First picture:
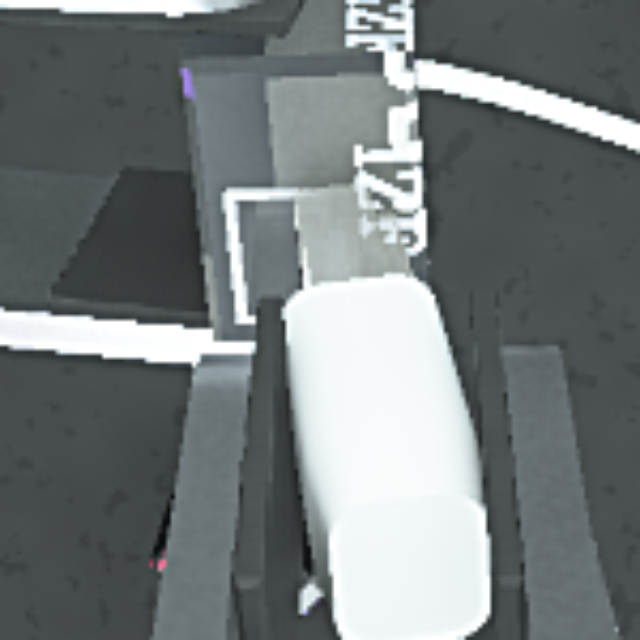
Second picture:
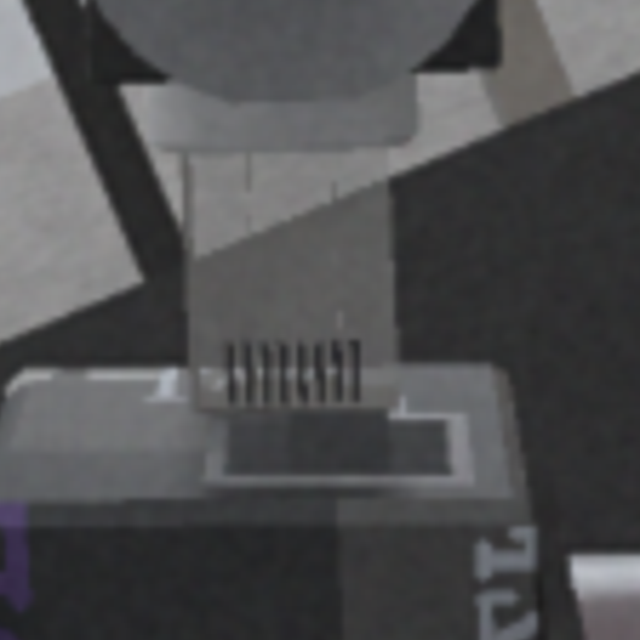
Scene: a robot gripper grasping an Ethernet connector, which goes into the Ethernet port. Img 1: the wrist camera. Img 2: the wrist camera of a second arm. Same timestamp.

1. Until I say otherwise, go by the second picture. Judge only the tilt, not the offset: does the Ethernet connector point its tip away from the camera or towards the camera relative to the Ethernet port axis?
towards
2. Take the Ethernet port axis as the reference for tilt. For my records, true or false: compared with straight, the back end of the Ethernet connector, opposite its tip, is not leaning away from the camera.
False
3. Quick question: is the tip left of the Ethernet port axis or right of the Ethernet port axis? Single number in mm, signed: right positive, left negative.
-2.2
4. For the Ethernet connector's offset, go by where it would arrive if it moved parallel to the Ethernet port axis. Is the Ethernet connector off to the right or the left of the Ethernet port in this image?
The left
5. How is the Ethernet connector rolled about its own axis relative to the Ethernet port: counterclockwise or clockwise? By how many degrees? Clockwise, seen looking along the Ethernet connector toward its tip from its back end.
0 deg
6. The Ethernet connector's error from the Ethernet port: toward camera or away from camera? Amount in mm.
Away from camera, 4.9 mm.
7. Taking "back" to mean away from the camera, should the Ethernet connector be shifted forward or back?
forward
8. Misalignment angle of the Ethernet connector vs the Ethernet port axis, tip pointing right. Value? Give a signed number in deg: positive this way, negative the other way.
0
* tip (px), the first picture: [334, 240]
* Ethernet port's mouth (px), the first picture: [282, 256]
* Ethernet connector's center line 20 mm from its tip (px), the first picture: [370, 395]
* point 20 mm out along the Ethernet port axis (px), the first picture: [271, 414]
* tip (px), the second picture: [296, 398]
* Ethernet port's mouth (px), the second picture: [337, 448]
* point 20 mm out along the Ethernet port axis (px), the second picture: [321, 101]
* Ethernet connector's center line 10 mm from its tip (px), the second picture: [289, 225]
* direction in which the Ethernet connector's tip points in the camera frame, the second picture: [0.04, 1.00, -0.01]
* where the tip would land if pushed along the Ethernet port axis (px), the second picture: [297, 414]
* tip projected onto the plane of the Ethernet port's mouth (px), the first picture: [334, 233]
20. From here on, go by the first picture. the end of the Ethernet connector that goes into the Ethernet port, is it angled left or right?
left
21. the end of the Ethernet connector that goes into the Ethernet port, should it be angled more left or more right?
right
